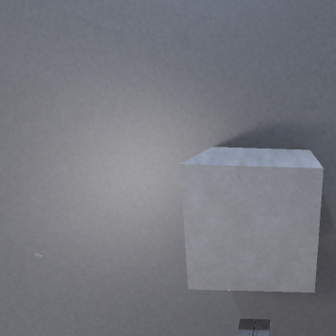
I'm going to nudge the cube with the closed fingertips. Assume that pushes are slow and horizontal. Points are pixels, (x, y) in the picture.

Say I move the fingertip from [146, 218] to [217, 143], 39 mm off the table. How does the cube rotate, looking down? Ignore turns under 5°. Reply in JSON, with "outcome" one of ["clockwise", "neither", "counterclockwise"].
{"outcome": "clockwise"}
